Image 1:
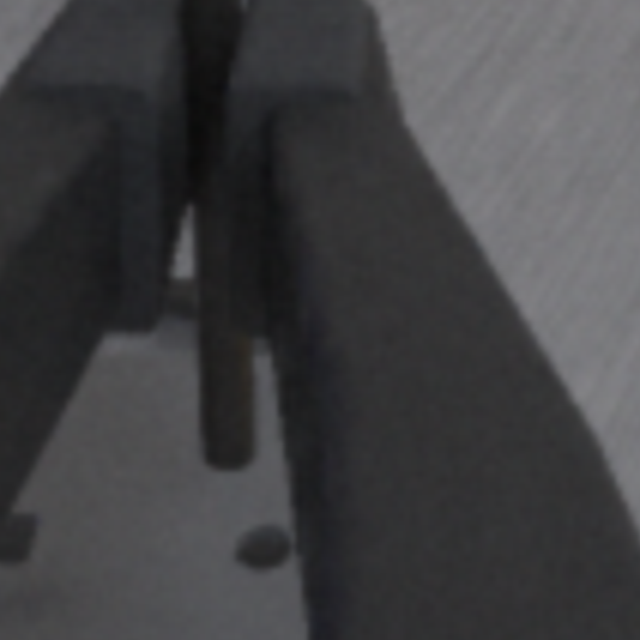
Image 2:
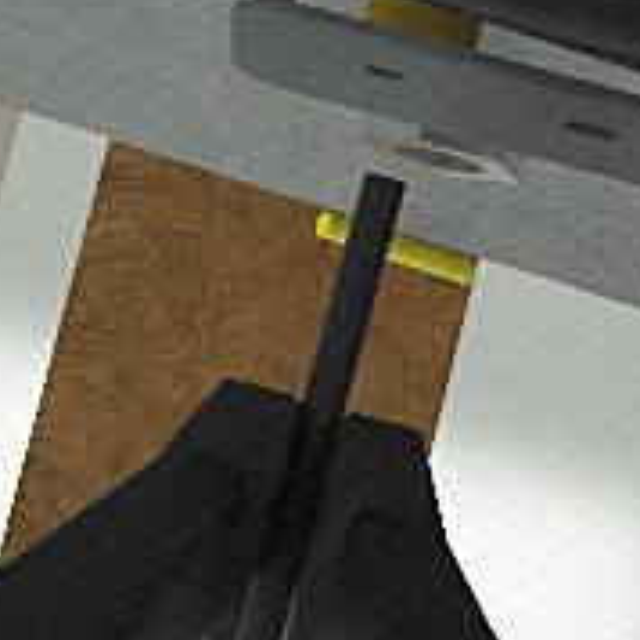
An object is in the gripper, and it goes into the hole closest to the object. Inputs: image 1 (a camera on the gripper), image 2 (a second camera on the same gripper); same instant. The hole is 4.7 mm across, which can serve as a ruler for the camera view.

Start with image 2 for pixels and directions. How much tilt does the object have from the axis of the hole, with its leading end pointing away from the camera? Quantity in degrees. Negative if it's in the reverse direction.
-1
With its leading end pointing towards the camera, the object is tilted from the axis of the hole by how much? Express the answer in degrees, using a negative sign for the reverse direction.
+1
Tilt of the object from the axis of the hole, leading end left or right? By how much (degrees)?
right, 1°
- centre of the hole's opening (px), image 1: (262, 546)
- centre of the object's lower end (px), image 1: (229, 452)
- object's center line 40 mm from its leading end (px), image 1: (212, 10)
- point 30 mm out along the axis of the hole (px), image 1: (245, 246)
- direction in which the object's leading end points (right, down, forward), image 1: [0.01, 0.88, 0.47]
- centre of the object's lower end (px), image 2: (385, 178)
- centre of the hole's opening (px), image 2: (389, 75)
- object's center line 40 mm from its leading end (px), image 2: (276, 576)
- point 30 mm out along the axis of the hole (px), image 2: (314, 371)
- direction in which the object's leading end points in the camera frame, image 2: [0.26, -0.96, 0.06]
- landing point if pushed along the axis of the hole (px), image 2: (410, 80)
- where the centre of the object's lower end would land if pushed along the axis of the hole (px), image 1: (235, 547)
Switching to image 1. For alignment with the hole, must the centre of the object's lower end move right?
yes
